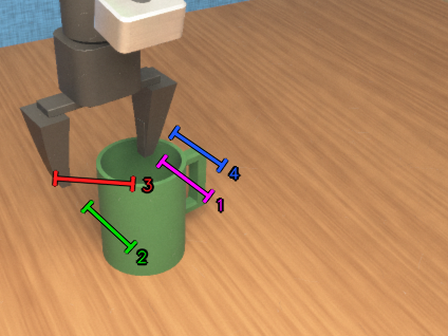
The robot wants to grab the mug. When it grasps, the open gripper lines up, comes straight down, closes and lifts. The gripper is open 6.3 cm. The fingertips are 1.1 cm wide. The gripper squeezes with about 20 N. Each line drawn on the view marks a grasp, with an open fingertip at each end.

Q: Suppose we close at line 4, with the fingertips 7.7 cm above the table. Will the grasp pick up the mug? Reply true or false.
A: false
